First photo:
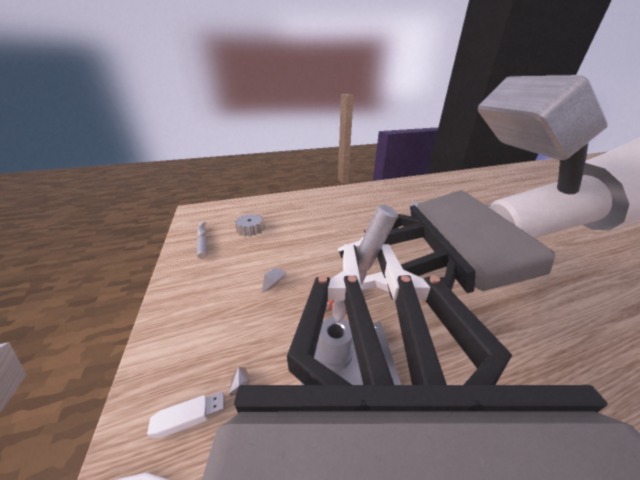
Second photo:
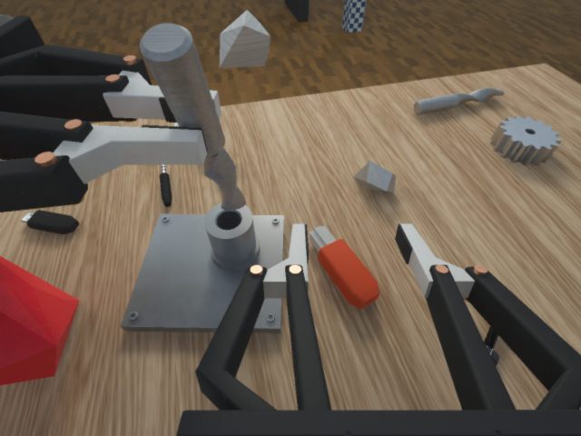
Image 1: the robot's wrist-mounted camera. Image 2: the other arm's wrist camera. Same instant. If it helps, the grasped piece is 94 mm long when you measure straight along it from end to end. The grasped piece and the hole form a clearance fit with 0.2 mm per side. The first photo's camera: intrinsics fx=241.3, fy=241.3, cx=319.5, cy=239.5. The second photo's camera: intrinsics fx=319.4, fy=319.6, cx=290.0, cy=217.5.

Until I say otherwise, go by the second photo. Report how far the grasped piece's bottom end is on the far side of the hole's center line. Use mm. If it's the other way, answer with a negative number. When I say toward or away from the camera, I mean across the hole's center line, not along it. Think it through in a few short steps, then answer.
The second photo: leading end at [233, 204], hole at [228, 219]
The first photo: leading end at [336, 315], hole at [336, 330]
Let g be the gap along the axis, d the offset away from the second photo's camera, and s the offset to the right in the second photo
s ≈ 4.2 mm
In the second photo it looks 6.6 mm out along the axis: 0.65 g + 0.76 d - 0.01 s = 6.6
In the first photo it looks 11.0 mm out along the axis: 0.59 g - 0.35 d + 0.73 s = 11.0
Solving: g = 12.4 mm, d = -1.8 mm
Final answer: -1.8
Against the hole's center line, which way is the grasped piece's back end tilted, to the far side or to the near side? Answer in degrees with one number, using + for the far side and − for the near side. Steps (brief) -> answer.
Leading end at [233, 204]
50 mm back along its center line: [209, 147]
If it were straight, that would be at [217, 120]
The difference has a component of 20.8 px to the near side
At about 1.57 px/mm, that's 20.8 / 1.57 = 13.2 mm
Its back end leans asin(13.2 / 50) = 15° that way, so its leading end points to the far side
Final answer: -15
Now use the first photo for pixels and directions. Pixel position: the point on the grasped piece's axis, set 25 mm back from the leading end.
[347, 293]
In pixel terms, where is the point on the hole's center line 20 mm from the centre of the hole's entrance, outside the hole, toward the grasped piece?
[336, 313]
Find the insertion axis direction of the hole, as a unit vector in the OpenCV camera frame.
[0.00, 0.84, 0.55]
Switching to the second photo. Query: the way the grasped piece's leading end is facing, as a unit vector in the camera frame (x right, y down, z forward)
[0.02, 0.39, 0.92]
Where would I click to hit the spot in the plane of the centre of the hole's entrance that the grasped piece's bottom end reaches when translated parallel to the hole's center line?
[236, 220]
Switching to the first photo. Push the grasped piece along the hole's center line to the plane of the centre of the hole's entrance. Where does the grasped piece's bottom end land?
[335, 325]
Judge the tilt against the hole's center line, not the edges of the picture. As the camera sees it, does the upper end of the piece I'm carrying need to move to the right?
No
